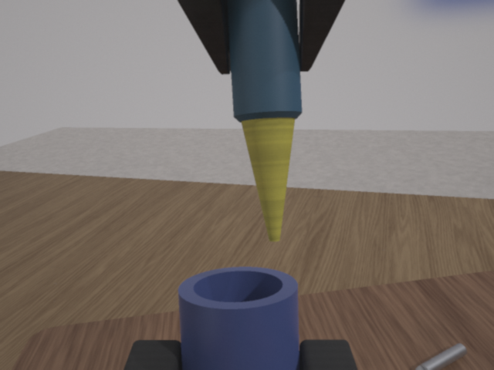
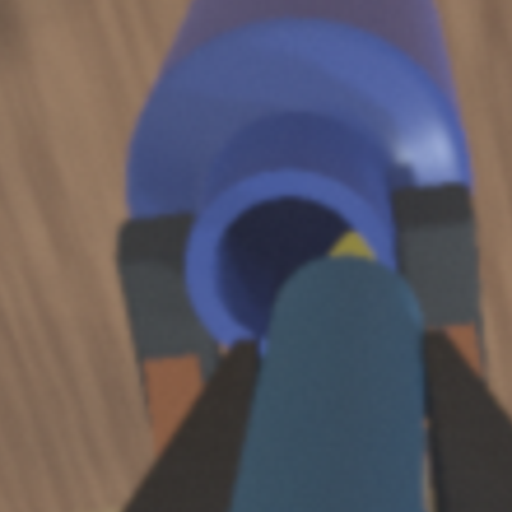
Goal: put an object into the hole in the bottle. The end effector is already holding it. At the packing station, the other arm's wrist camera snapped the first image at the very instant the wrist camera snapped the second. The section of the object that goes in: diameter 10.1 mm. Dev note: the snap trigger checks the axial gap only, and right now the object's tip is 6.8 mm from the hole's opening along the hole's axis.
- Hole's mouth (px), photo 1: (238, 284)
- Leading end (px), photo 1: (274, 240)
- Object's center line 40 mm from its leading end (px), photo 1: (262, 24)
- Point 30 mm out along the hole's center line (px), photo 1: (231, 117)
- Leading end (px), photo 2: (354, 242)
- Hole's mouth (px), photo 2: (290, 271)
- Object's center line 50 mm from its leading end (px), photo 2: (335, 453)
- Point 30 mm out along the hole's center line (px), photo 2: (278, 388)
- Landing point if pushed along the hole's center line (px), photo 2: (354, 221)
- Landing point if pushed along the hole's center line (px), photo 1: (275, 275)

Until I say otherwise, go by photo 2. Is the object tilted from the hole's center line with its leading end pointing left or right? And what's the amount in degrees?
Right, 2 deg

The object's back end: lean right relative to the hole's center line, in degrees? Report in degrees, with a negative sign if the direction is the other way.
-2

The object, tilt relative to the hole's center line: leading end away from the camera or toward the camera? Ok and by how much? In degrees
Away, 1 deg

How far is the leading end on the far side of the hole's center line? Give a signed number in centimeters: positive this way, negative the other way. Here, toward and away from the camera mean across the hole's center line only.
-0.6

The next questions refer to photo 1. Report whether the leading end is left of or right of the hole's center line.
Right

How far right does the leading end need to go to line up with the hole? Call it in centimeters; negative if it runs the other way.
-0.7
